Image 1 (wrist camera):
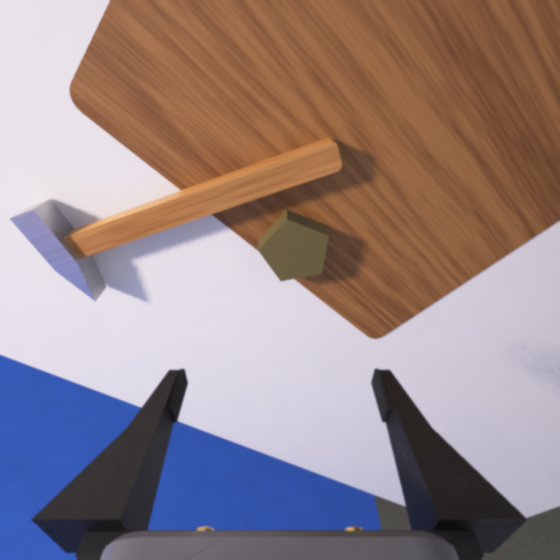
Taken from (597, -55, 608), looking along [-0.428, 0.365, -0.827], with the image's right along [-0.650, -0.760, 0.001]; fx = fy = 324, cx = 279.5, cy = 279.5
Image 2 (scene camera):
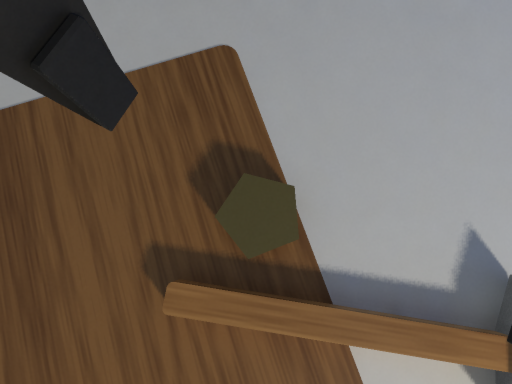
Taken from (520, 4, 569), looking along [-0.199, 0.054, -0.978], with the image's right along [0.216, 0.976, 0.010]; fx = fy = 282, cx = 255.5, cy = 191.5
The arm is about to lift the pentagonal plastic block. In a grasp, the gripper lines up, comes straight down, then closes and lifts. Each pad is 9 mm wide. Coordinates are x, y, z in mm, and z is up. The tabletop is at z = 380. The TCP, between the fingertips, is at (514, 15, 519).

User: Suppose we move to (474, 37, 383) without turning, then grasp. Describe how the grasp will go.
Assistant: The fingers miss it, and close on air.

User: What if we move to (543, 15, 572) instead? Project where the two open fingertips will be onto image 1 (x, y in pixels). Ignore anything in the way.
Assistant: (42, 495) and (362, 495)

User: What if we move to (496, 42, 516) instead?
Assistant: (181, 413) and (342, 413)

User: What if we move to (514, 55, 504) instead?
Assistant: (142, 385) and (296, 385)

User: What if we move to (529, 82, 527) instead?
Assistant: (61, 436) and (232, 436)

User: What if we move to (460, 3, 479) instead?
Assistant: (291, 357) and (425, 357)

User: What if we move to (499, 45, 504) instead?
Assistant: (178, 392) and (330, 392)

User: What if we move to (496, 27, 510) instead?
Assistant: (205, 390) and (367, 390)

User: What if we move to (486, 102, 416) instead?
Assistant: (174, 336) and (269, 336)
